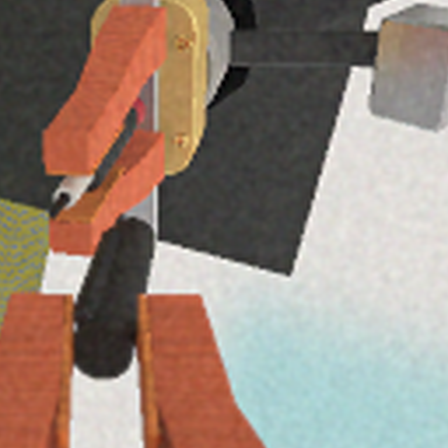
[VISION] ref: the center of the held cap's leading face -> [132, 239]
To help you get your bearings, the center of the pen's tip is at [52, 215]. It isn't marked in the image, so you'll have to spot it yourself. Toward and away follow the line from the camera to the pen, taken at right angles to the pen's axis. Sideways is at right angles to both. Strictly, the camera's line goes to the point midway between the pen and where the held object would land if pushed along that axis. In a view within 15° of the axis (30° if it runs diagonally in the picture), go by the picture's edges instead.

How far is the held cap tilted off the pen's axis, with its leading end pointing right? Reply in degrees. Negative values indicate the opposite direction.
-2
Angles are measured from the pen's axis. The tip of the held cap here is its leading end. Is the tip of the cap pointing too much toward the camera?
No
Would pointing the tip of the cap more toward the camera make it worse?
No
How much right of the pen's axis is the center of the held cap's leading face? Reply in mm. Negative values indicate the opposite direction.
19
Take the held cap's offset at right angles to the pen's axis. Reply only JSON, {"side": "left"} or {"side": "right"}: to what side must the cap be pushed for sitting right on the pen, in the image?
{"side": "left"}
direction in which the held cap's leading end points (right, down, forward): [0.16, -0.35, 0.93]
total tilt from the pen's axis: 12°
